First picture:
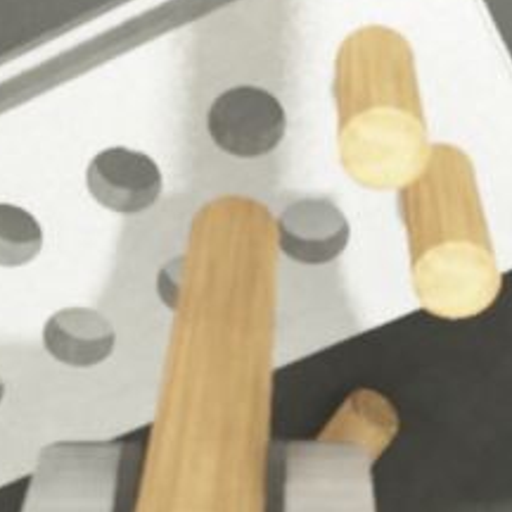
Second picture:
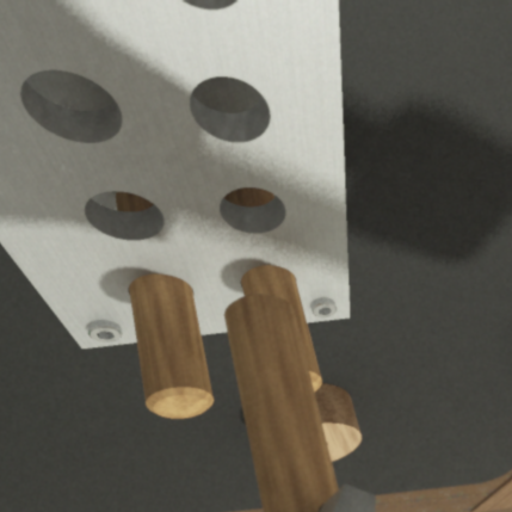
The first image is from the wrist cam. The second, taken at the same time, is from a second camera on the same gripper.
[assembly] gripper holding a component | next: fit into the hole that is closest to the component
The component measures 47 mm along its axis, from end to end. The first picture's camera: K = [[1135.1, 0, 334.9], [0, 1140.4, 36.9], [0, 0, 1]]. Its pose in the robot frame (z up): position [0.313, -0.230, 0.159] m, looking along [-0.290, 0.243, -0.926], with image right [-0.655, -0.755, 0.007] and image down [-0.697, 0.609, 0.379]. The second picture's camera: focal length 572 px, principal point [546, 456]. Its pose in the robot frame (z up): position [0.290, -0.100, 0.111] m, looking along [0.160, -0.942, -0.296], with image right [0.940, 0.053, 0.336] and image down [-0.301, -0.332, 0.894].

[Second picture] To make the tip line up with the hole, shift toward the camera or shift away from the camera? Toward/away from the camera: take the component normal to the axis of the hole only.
away
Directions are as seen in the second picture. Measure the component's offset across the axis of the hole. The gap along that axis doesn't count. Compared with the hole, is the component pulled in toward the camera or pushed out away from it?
Pulled in
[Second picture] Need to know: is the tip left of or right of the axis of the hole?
left
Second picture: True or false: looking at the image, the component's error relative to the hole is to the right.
False
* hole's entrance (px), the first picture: [246, 122]
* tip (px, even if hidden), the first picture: [235, 229]
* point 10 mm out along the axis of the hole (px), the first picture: [241, 159]
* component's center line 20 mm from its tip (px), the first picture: [221, 342]
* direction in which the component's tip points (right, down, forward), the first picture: [-0.02, -0.38, 0.93]
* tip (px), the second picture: [259, 310]
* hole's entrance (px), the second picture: [253, 211]
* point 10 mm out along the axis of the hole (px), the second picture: [264, 258]
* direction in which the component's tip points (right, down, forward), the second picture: [-0.33, -0.90, 0.29]
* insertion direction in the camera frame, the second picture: [-0.34, -0.89, 0.30]
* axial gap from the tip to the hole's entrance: 21.0 mm
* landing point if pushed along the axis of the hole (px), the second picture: [235, 206]
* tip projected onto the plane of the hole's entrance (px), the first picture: [247, 142]
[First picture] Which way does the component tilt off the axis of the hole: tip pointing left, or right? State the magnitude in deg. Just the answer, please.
1° left
